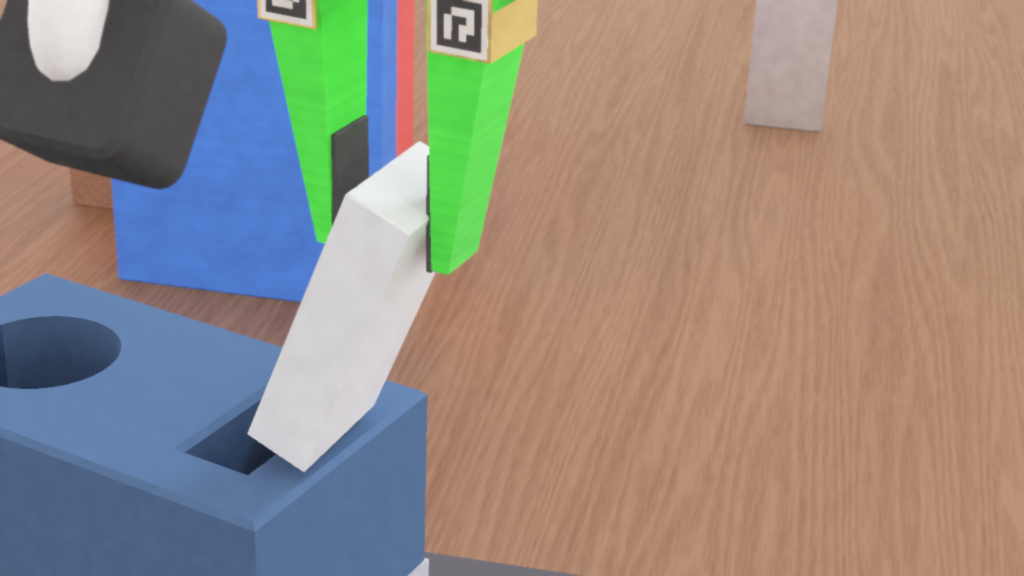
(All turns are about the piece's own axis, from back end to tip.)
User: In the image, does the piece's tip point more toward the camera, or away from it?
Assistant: Away

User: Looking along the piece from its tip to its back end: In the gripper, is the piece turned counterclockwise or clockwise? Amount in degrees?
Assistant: Clockwise, 3°
